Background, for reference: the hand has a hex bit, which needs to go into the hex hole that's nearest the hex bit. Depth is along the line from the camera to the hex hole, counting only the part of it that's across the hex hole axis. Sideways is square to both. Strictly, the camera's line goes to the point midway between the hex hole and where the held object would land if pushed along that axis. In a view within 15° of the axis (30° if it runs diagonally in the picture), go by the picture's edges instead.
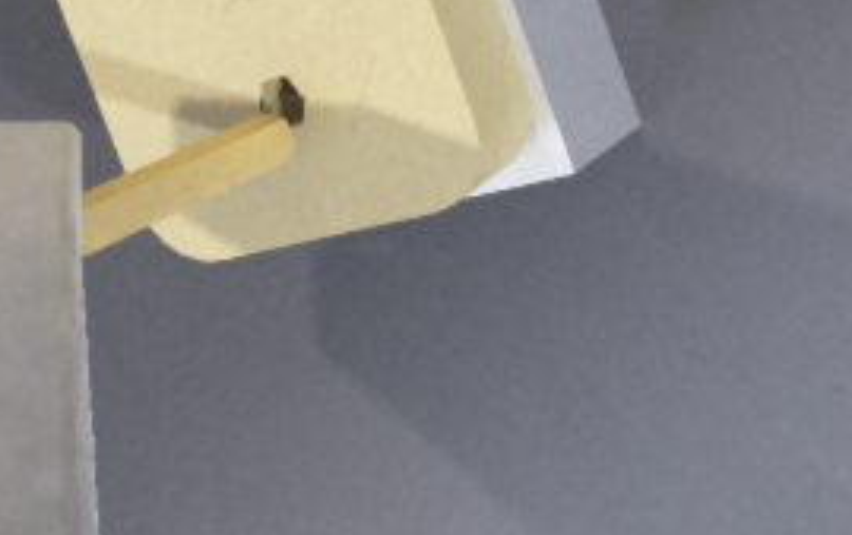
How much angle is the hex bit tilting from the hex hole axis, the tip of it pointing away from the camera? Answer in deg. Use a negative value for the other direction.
0
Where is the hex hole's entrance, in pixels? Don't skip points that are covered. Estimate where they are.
[282, 102]
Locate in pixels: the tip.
[275, 136]
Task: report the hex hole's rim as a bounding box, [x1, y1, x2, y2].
[259, 76, 305, 129]
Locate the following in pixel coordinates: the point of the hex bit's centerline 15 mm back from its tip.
[150, 194]
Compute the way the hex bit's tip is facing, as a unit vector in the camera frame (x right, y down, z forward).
[0.63, -0.30, 0.71]
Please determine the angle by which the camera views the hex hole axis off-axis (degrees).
39
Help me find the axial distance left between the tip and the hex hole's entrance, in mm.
1.7
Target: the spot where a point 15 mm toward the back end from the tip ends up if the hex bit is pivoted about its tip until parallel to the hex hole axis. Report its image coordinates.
[158, 207]
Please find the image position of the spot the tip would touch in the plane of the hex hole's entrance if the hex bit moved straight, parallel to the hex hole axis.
[288, 129]
